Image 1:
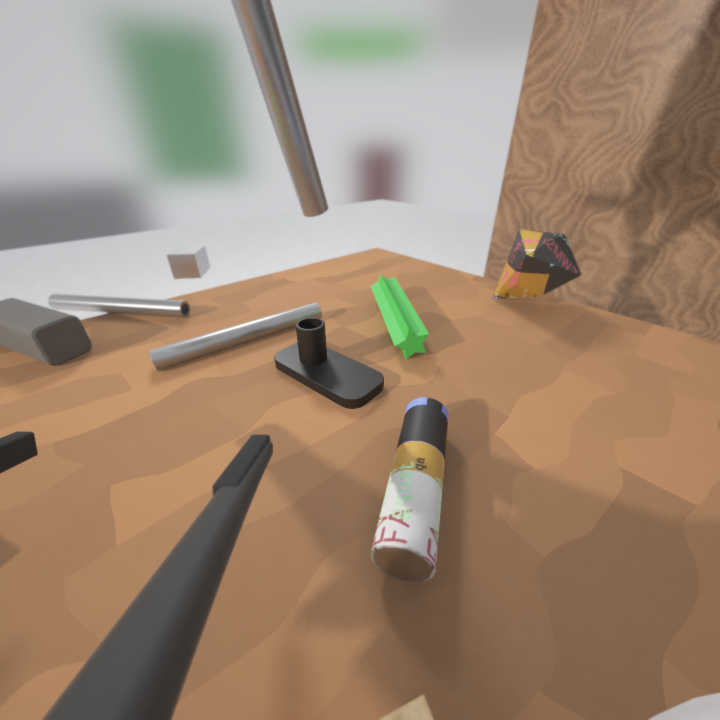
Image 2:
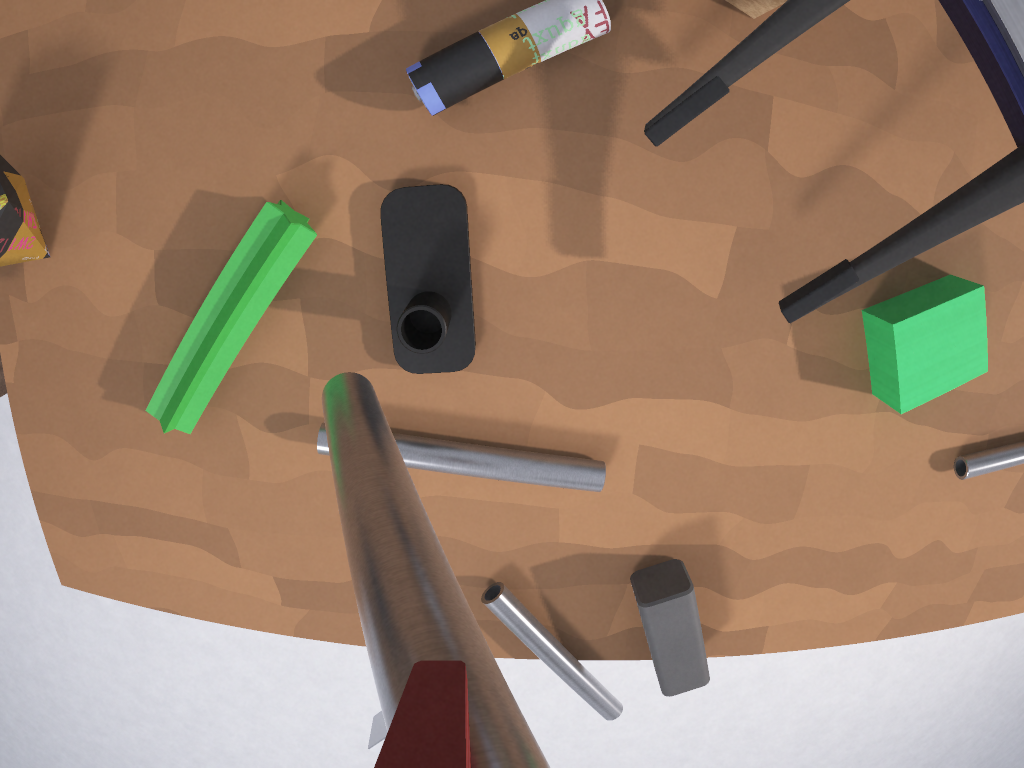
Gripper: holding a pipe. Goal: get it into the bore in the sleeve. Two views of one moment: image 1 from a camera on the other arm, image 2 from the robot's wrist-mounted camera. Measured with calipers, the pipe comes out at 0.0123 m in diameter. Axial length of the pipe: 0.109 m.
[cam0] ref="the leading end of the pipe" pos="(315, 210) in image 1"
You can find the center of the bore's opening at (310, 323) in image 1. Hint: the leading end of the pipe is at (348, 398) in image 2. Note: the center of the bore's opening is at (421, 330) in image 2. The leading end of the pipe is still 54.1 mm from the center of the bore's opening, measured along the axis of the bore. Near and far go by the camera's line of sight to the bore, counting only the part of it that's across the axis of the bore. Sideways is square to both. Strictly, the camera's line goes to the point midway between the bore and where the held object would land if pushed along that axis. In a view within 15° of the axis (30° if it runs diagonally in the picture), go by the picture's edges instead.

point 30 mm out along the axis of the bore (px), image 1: (304, 267)
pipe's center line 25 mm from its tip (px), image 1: (297, 150)
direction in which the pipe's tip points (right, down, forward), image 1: [0.21, 0.66, 0.72]
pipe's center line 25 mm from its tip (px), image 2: (360, 443)
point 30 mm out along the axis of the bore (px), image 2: (407, 359)
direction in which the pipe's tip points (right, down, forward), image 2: [-0.34, -0.32, 0.88]
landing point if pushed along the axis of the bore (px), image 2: (388, 334)
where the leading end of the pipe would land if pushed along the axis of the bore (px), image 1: (323, 316)

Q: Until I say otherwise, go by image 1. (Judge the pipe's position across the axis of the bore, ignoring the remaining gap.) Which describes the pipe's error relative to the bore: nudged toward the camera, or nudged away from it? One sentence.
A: It's nudged away from the camera.

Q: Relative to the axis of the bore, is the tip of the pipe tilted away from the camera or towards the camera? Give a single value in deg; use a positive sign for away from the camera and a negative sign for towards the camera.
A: 13

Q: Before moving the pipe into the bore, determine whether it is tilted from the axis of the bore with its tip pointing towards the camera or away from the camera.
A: away

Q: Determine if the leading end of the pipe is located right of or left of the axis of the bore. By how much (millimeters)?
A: right, 7.3 mm

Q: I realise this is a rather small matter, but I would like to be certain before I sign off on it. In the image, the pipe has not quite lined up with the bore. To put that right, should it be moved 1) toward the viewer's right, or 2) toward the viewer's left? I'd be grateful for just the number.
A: 2

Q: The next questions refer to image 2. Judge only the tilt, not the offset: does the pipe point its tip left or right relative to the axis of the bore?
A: left

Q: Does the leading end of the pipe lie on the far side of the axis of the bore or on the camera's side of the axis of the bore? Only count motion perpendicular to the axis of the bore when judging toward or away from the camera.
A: far side
